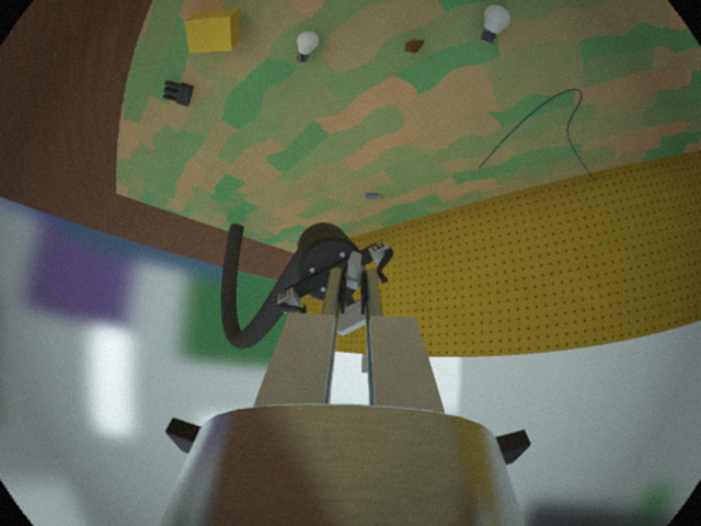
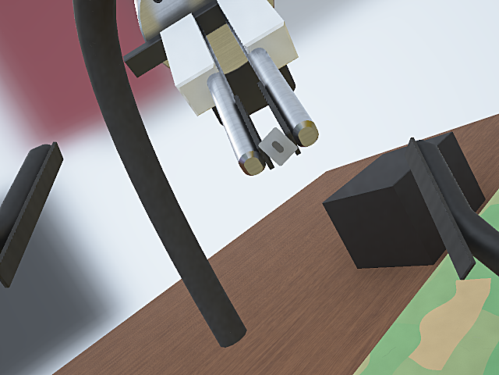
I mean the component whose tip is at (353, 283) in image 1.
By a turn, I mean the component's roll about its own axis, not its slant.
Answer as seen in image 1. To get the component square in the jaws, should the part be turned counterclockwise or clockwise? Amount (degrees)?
18.4 degrees counterclockwise

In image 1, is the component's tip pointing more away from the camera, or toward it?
away
